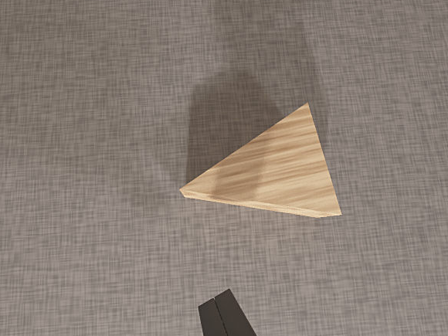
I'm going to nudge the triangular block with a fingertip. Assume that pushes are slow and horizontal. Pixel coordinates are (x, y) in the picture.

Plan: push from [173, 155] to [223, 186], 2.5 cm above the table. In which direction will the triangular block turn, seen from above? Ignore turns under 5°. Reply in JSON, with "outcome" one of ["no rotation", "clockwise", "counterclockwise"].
{"outcome": "counterclockwise"}
